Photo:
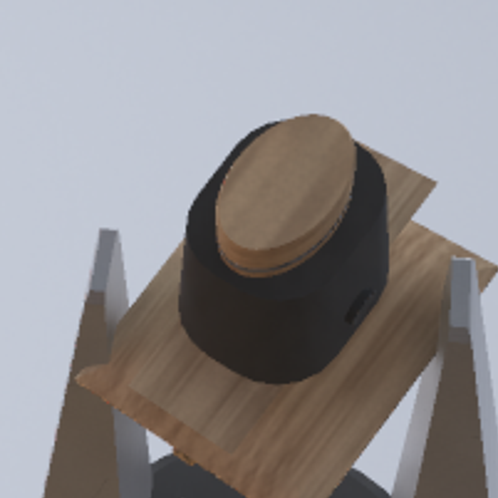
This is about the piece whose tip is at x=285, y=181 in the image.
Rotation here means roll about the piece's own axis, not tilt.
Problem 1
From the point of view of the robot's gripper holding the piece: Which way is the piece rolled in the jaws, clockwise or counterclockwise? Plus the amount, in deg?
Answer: counterclockwise, 28 degrees

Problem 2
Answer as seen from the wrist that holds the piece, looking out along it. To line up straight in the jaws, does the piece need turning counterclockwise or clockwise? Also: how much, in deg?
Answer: clockwise, 28 degrees

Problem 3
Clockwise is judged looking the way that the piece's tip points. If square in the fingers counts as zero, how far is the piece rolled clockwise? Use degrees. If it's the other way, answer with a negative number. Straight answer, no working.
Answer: -28

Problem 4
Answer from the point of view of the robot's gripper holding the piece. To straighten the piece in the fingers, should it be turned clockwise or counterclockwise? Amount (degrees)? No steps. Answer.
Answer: clockwise, 28 degrees
